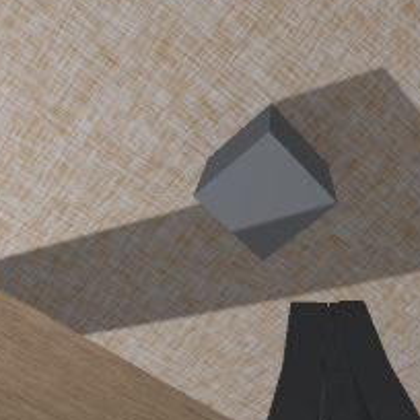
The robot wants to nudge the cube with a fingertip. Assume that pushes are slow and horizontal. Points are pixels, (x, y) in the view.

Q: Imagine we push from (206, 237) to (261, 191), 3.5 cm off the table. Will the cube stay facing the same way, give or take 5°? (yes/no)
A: yes
